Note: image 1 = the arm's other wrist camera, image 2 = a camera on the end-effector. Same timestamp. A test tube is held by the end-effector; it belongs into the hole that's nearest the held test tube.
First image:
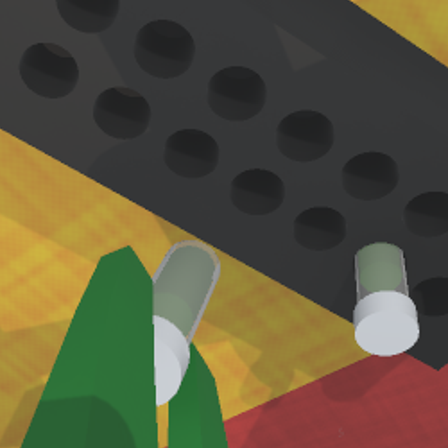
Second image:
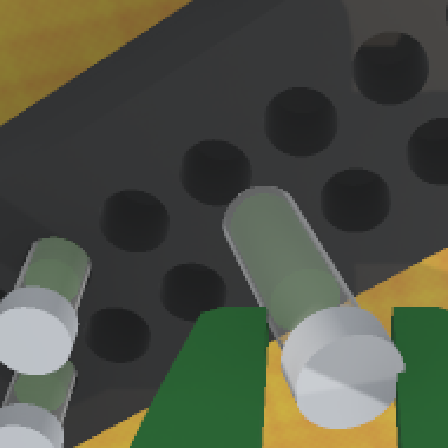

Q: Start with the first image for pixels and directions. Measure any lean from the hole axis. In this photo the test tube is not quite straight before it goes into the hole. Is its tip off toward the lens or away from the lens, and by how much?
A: Away from the lens, 15°

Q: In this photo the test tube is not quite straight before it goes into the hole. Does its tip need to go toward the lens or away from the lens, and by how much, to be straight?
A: Toward the lens, 15°

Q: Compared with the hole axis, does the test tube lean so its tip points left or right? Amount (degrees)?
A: right, 9°

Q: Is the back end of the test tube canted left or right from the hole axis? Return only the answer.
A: left

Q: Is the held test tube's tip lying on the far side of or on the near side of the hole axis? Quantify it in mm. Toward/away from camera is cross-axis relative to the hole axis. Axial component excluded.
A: far side, 3.9 mm

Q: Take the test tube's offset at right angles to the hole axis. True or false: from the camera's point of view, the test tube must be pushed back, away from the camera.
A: False

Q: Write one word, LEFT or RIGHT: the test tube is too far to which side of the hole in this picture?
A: RIGHT

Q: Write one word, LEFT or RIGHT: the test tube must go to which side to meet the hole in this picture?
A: LEFT

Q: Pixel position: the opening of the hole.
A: (191, 154)

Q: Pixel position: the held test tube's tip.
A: (193, 264)

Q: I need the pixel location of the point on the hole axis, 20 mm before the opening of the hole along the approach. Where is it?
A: (181, 213)

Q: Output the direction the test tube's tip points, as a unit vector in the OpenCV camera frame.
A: [0.23, -0.45, 0.86]

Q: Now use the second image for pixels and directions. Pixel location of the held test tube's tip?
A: (259, 217)

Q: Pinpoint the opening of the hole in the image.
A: (300, 122)

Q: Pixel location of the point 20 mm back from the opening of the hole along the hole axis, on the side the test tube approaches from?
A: (298, 181)

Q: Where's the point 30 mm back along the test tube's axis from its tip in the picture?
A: (326, 340)

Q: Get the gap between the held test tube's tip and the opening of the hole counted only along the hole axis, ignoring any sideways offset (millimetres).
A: 29.2 mm

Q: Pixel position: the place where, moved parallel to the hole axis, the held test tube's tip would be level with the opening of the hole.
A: (267, 127)

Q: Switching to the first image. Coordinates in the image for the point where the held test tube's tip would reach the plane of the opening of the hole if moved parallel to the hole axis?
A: (205, 172)
